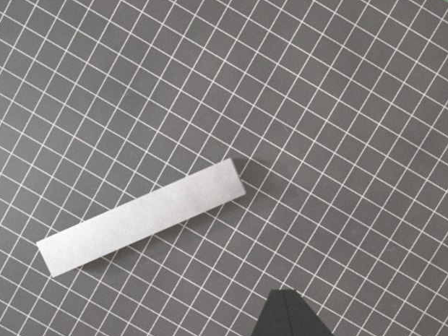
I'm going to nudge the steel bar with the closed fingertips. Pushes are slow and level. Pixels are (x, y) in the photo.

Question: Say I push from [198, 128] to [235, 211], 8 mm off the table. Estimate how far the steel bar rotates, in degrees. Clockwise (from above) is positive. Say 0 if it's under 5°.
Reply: 26

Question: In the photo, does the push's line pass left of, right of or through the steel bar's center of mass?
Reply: Right of it

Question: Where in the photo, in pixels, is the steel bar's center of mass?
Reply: [144, 216]

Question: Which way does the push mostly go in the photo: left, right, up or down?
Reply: down
